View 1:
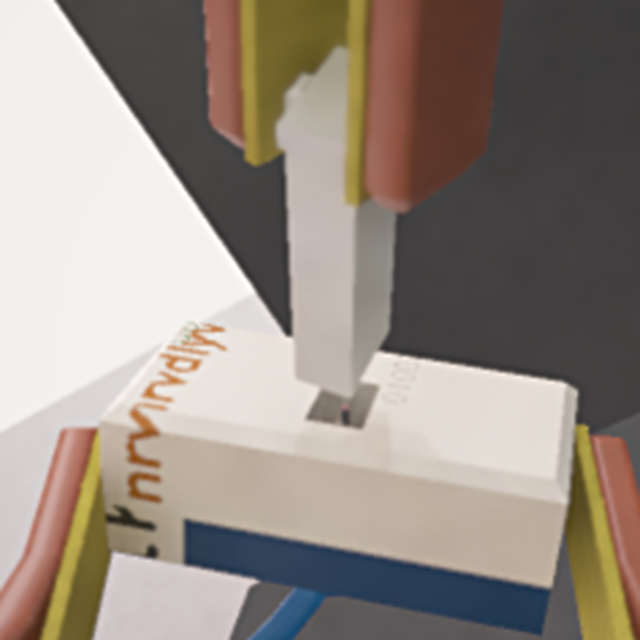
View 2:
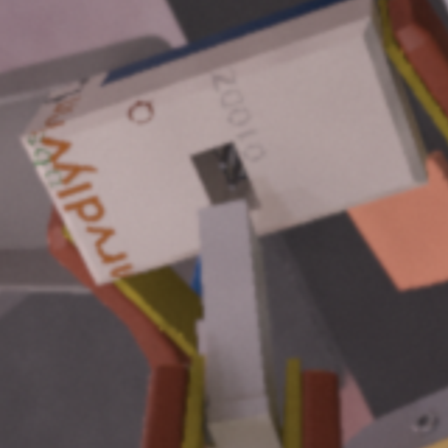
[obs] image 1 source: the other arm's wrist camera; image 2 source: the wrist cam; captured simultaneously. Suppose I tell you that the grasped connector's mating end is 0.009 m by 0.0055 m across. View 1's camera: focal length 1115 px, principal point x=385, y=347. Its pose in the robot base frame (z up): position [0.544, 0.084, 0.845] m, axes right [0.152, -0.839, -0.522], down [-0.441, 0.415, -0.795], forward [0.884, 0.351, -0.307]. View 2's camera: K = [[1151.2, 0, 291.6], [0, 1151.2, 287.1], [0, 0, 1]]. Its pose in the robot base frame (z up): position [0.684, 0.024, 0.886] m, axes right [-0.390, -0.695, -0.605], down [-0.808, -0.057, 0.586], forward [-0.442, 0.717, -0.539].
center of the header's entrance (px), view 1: x=344, y=401

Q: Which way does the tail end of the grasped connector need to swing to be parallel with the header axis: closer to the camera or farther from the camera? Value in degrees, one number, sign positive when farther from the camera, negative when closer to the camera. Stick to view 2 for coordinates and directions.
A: -17

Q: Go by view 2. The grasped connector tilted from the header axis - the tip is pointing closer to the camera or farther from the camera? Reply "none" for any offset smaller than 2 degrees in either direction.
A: closer
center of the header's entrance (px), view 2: x=225, y=182

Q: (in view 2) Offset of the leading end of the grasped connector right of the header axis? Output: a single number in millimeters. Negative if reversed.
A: 1.9
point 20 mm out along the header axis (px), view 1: x=358, y=209
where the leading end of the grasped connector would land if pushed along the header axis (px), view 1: x=338, y=417
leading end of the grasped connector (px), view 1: x=342, y=356

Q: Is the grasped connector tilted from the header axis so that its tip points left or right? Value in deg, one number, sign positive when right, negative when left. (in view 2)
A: -14

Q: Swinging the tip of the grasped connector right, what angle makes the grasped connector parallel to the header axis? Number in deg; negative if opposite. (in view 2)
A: 14

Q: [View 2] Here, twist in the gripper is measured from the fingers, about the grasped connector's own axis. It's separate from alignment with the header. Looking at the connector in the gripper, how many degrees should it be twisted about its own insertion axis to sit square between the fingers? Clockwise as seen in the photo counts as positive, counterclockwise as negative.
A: 14°
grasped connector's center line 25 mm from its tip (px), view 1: x=345, y=143

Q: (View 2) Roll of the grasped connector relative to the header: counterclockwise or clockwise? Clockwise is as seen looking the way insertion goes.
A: clockwise
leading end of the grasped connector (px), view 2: x=230, y=228
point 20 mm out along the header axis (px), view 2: x=203, y=263

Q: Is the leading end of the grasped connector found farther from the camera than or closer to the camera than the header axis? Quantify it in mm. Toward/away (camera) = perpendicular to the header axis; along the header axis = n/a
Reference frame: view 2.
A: farther, 2.4 mm

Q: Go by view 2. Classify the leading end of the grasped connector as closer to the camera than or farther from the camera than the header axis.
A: farther
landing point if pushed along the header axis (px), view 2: x=236, y=203

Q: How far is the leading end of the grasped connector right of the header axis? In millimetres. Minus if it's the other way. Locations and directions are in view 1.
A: -0.4
